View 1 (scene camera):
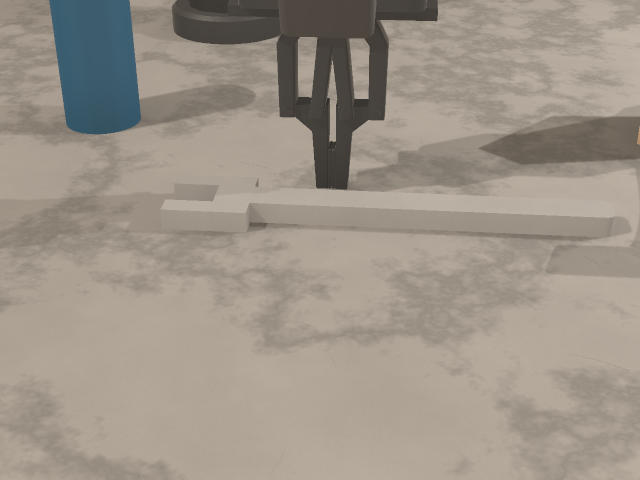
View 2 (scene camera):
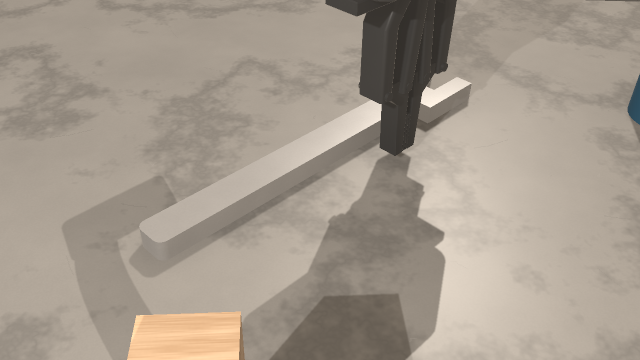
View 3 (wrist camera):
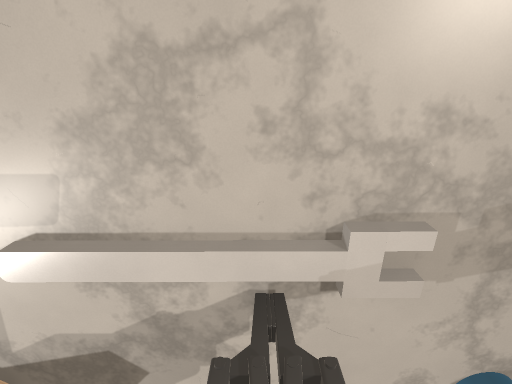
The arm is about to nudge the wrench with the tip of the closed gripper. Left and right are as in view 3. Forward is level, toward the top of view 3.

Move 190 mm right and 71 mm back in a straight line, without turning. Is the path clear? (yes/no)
no
